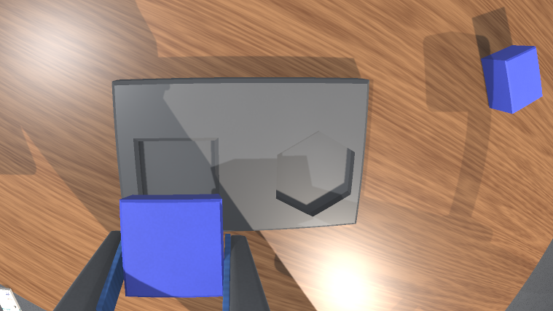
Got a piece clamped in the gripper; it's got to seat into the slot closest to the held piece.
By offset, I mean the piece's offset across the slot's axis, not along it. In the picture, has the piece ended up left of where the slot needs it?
No
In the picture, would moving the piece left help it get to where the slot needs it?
Yes
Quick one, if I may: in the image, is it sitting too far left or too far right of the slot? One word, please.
right
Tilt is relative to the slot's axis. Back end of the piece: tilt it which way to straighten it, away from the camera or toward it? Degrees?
Away from the camera, 19.5°
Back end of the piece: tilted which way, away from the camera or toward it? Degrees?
Toward the camera, 19.5°
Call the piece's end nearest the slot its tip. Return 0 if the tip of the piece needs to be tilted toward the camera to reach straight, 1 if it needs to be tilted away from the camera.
0
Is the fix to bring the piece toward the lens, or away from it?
Toward the lens, 5.5 mm.
